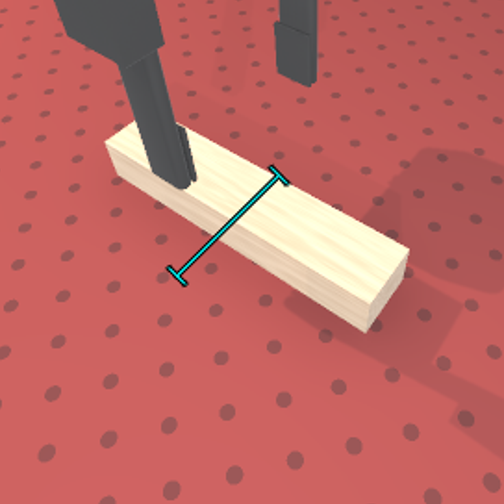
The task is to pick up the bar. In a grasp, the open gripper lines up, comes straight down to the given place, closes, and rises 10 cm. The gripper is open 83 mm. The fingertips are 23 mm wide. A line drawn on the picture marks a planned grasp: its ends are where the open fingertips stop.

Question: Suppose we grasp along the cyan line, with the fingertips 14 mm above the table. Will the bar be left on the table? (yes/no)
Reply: no
